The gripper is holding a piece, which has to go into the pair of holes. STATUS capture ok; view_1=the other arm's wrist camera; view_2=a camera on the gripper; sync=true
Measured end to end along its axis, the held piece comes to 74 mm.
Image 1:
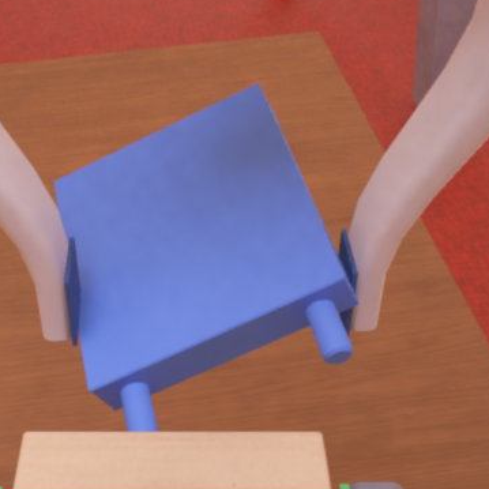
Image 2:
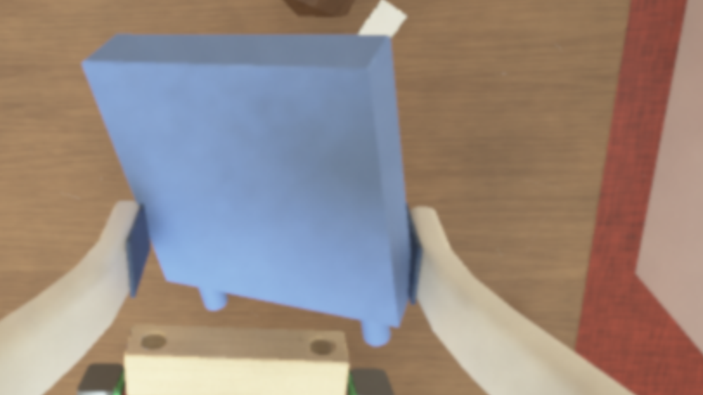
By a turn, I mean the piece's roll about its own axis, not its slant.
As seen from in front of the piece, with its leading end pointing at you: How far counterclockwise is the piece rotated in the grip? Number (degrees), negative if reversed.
23
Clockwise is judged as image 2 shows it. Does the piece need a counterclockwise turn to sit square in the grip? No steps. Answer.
Yes
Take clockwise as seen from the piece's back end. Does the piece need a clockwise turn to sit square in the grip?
No
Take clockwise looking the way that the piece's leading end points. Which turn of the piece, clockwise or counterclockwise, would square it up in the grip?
Counterclockwise
